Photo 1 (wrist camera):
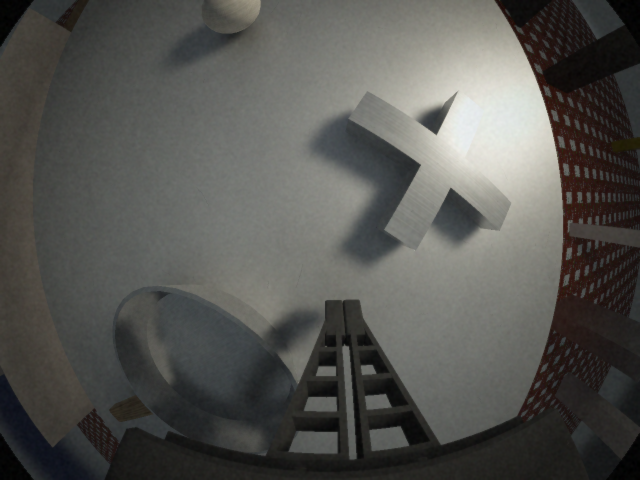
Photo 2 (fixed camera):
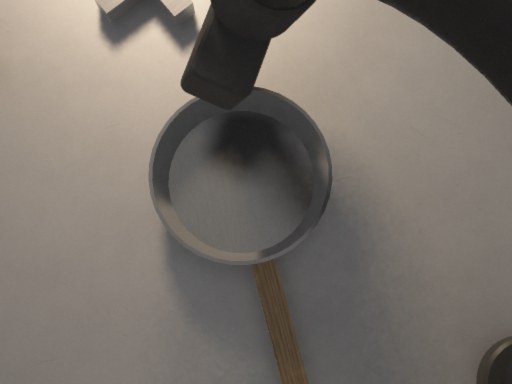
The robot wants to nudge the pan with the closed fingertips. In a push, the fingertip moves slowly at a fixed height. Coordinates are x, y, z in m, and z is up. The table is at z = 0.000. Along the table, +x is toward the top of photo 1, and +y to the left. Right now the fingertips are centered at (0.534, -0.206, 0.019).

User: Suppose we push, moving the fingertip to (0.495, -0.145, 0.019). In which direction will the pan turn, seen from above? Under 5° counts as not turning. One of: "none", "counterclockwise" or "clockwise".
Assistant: none

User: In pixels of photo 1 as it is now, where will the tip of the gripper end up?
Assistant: (251, 353)
